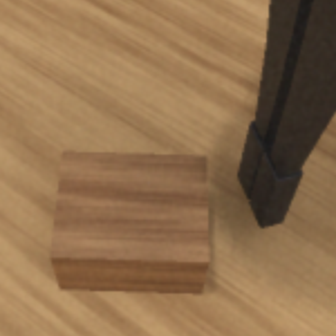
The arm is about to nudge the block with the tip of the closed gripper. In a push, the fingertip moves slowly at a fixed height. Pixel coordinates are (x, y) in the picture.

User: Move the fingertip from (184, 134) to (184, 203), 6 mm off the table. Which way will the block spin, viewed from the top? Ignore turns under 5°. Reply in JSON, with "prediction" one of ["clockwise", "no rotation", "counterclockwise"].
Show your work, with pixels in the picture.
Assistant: In the picture, it goes mostly down.
The center of mass is at (132, 223). Projected to the push's height, it's at (132, 231).
The push's line passes right of the center of mass.
Pushing down, right of the center of mass, turns it clockwise.
Answer: {"prediction": "clockwise"}
